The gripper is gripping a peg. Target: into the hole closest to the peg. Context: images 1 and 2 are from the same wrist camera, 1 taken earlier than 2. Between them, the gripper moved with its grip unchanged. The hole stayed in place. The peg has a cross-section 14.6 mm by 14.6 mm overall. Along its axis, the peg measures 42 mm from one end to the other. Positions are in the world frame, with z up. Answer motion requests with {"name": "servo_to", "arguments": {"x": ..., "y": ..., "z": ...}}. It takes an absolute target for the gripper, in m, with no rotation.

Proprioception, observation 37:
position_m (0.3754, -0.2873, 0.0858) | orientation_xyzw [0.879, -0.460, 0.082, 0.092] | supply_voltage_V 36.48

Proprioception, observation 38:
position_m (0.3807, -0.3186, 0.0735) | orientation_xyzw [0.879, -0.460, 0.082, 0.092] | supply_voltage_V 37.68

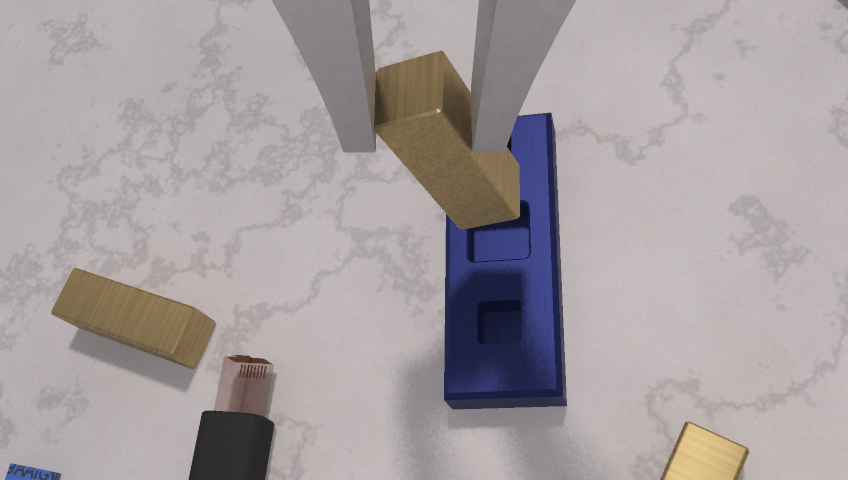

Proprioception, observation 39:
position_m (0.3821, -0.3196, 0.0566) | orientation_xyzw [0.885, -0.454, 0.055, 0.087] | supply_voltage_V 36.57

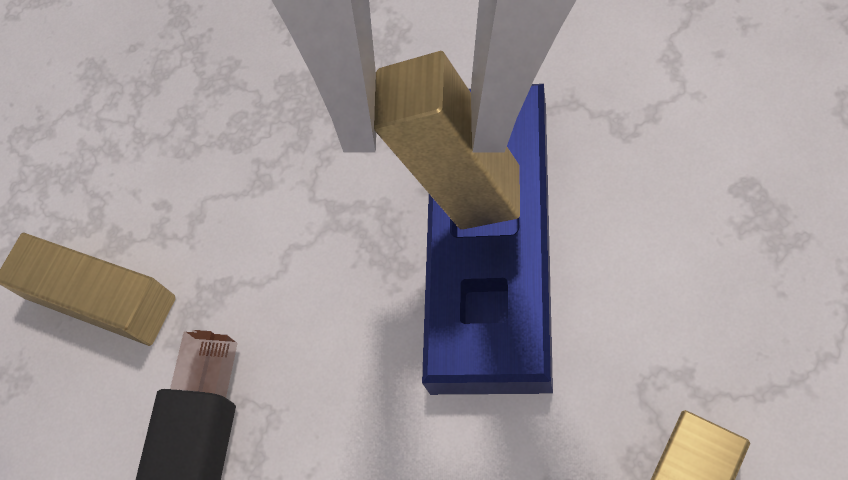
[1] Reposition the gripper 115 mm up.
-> {"name": "servo_to", "arguments": {"x": 0.3821, "y": -0.3196, "z": 0.1716}}
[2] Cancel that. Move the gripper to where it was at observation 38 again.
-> {"name": "servo_to", "arguments": {"x": 0.3807, "y": -0.3186, "z": 0.0735}}
